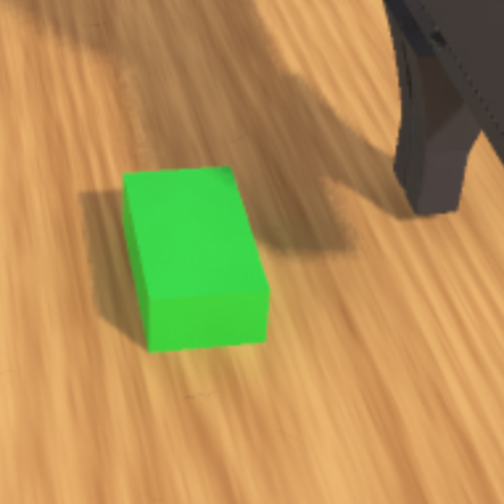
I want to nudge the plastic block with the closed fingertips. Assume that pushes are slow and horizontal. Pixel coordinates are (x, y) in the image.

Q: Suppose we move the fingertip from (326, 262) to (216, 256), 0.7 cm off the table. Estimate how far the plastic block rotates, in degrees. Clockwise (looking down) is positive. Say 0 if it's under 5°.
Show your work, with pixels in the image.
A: In the image, it goes mostly left.
The center of mass is at (191, 254).
The push's line passes through the center of mass.
Pushing left, through the center of mass, slides it with almost no turn.
Answer: 0
